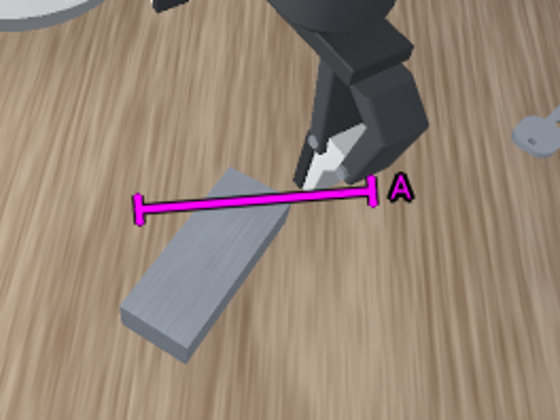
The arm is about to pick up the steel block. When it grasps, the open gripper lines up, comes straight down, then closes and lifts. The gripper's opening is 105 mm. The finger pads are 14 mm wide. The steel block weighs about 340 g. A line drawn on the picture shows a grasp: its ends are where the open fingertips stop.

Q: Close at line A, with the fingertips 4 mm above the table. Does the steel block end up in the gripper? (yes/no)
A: no
